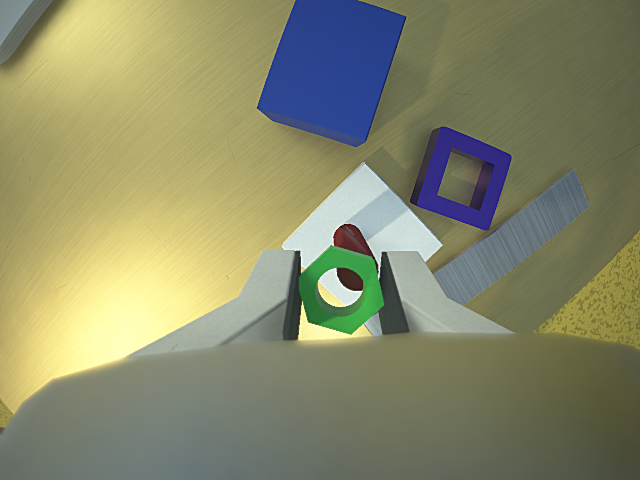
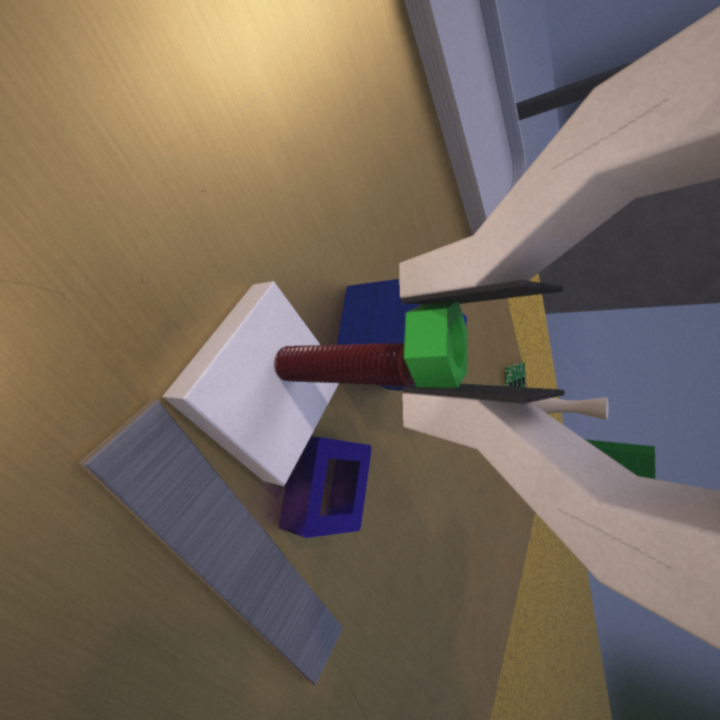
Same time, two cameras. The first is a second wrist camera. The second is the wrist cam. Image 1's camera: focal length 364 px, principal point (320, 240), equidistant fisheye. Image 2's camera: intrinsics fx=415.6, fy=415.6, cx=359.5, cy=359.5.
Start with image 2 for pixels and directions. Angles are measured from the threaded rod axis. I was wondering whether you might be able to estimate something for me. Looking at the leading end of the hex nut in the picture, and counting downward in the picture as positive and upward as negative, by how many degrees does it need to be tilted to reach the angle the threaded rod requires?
-3°
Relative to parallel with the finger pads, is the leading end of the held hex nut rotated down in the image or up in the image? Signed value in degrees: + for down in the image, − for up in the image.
2
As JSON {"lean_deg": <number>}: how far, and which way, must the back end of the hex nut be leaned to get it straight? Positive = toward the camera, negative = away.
{"lean_deg": 8}
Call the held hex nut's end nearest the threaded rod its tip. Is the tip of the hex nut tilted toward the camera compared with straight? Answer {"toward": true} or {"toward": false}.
{"toward": true}
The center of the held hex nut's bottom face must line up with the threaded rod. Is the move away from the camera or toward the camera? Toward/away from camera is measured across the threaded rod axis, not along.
Away
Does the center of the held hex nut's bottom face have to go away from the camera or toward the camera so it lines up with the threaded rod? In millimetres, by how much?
2.7 mm away
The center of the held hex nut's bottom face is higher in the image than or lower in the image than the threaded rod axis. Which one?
Higher
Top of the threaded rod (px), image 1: (358, 272)
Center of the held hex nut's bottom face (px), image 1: (340, 284)
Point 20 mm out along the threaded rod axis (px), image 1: (365, 297)
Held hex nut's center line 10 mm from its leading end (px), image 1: (340, 292)
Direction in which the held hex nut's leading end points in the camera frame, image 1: [0.05, -0.06, 1.00]
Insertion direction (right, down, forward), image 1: [0.01, -0.20, 0.98]
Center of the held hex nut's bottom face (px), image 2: (418, 345)
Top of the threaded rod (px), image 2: (412, 364)
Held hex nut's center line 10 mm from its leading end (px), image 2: (457, 343)
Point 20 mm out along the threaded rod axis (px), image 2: (486, 364)
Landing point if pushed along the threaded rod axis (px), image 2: (406, 345)
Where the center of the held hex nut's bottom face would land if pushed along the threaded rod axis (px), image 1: (340, 280)
